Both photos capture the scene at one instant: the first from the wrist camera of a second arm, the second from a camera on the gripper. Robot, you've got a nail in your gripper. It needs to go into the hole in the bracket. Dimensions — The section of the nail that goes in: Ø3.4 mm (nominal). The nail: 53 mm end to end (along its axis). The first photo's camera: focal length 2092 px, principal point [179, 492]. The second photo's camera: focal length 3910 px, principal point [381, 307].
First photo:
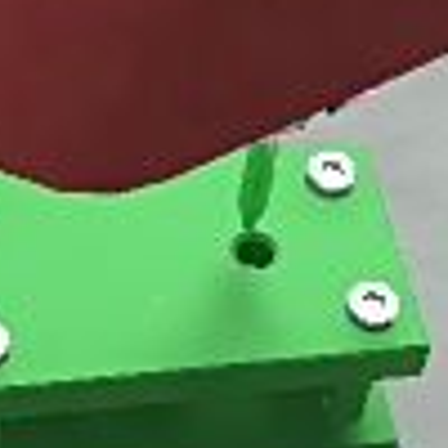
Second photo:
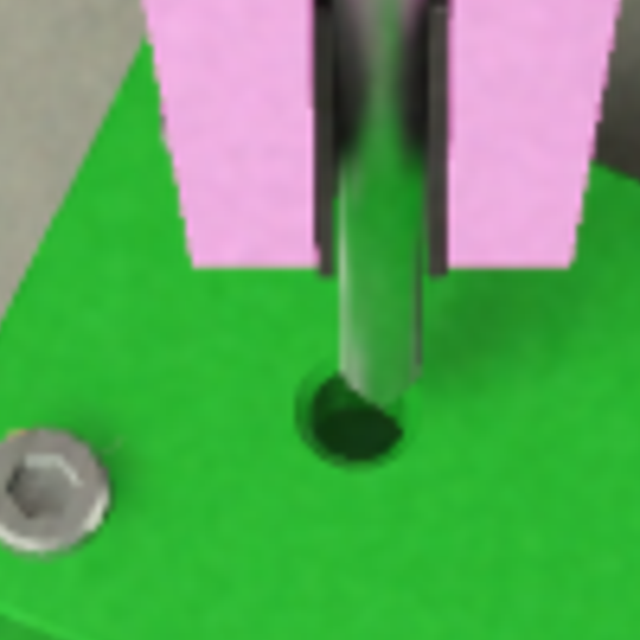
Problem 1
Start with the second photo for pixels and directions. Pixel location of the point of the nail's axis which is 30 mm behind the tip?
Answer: [381, 119]
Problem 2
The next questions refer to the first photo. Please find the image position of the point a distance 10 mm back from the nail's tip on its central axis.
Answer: [258, 172]
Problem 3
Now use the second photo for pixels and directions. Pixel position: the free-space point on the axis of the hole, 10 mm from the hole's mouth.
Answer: [357, 326]
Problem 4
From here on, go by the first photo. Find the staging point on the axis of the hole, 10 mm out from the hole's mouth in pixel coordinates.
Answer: [267, 190]
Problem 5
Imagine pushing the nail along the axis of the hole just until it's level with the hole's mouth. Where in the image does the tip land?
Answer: [243, 249]
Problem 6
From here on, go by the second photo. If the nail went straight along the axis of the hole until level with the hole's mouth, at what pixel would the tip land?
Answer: [381, 425]
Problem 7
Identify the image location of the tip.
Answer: [381, 404]
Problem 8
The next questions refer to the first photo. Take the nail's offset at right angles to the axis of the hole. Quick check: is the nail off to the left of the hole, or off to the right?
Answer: It's off to the left.
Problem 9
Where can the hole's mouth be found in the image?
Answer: [254, 250]
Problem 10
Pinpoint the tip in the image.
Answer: [246, 233]
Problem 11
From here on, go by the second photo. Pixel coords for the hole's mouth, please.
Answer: [358, 409]
